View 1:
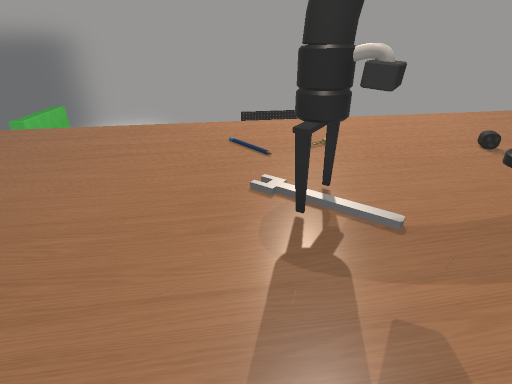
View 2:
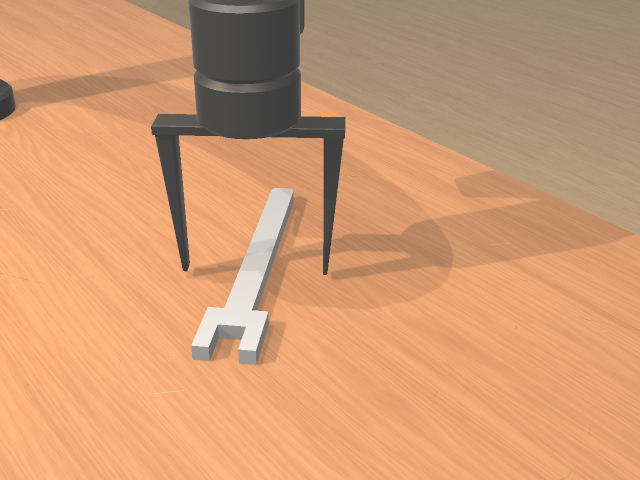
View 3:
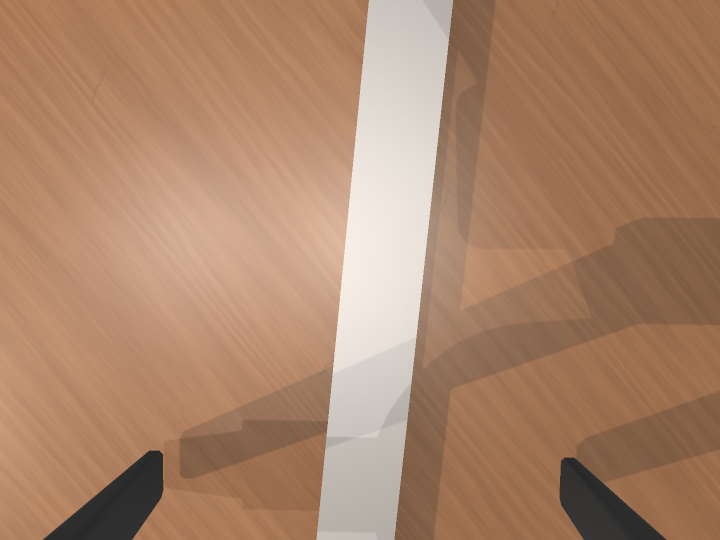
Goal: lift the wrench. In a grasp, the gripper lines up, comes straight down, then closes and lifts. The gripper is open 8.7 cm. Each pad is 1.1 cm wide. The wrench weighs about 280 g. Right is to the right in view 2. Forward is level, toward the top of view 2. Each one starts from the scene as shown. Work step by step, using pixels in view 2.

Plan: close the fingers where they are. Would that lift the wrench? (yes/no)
Open fingertips: [188, 267] and [323, 271]
Their height above the table: 0.4 cm
Way in: clear.
The fingers overlap it by 0.5 cm from their tips.
Width at the pads: 1.6 cm
Once gripped, the pads press on it about 5° from head-on.
Weight: about 280 g
Center of mass: [255, 269], 0.1 cm horizontally from the middle of where it's gripped
The pads can hold that.
Answer: yes

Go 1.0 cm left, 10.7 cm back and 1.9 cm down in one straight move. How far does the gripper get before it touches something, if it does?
Path of the gripper's tip: [255, 269] to [226, 403]
Height above the table: 0.4 cm to -1.4 cm
After 2.7 cm, a finger hits the table at [320, 296].
Answer: About 2.7 cm

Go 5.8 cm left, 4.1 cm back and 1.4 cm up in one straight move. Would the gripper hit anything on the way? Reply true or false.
Path of the gripper's tip: [255, 269] to [152, 285]
Height above the table: 0.4 cm to 1.9 cm
Nothing is in the way.
Answer: false
